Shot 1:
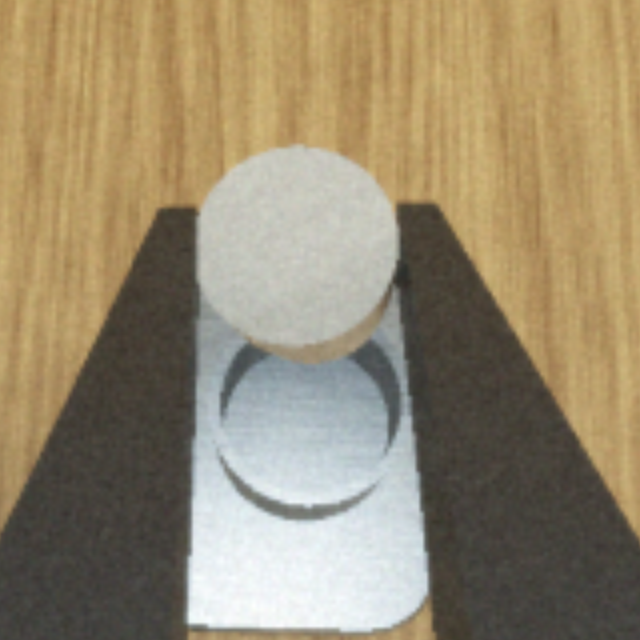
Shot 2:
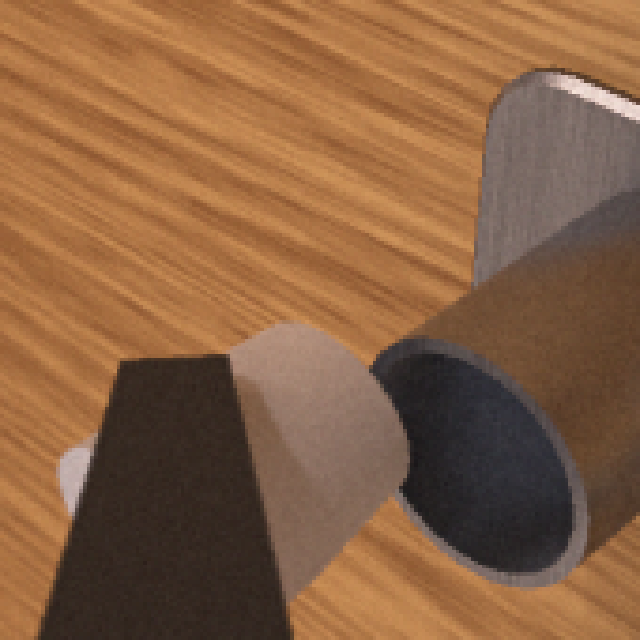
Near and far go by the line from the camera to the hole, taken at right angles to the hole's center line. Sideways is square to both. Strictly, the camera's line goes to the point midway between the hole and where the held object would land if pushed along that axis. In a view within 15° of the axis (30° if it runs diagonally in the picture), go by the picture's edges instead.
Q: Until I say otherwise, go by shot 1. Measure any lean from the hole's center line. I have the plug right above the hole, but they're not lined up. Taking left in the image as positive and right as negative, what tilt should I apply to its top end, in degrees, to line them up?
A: -6.4°

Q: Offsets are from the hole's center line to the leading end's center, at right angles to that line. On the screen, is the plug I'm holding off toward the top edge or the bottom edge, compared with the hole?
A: top

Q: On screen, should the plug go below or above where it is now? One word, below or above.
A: below

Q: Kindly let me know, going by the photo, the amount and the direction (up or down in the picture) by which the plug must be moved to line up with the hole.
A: Down, 14.0 mm
